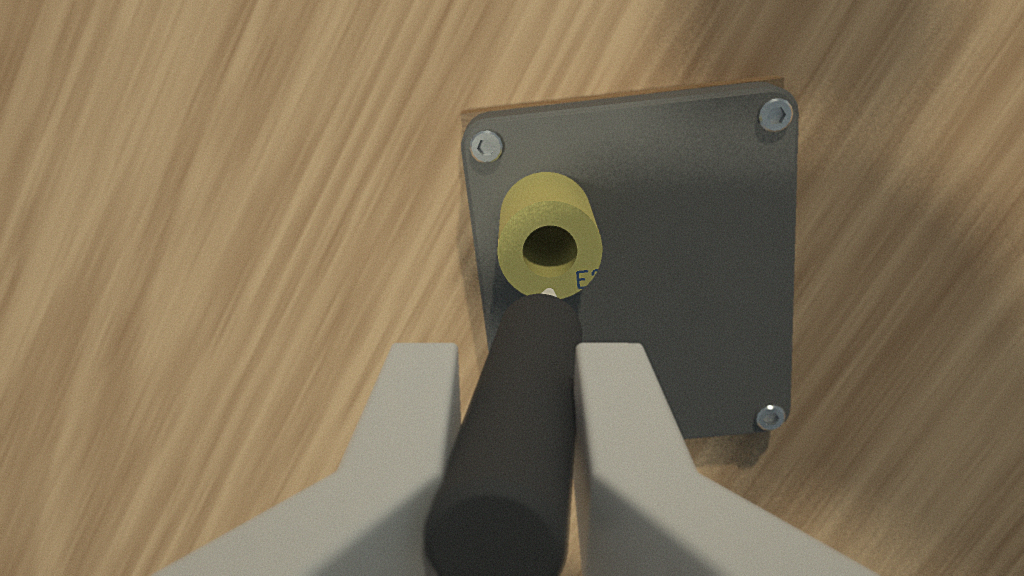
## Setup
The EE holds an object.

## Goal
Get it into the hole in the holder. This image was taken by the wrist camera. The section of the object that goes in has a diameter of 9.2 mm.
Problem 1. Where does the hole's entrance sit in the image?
(549, 251)

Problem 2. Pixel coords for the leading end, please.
(549, 292)

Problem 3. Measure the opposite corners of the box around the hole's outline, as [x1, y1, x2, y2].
[522, 225, 577, 277]

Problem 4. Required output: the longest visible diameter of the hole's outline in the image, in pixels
55 px

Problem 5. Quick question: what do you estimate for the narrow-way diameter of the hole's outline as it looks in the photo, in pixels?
51 px

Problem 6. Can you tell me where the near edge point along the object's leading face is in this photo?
(548, 287)

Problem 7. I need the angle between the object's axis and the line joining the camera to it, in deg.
18°

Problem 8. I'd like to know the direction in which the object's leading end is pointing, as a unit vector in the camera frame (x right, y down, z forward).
[0.11, -0.29, 0.95]

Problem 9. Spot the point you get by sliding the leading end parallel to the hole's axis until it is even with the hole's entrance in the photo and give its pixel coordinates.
(547, 274)

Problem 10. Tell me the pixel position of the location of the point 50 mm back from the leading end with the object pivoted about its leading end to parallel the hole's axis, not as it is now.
(565, 451)

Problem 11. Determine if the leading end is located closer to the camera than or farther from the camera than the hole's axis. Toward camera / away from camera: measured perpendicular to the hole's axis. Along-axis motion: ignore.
farther

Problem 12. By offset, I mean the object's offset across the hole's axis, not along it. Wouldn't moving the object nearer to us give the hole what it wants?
Yes

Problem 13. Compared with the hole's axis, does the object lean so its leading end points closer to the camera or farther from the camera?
farther

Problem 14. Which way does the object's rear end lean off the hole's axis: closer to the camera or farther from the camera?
closer

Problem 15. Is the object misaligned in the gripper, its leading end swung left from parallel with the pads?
no

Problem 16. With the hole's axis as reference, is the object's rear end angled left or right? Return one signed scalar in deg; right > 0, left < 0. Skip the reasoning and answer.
-5

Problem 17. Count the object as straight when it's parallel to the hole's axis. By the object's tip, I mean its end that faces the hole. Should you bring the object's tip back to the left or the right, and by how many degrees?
The left, 5°
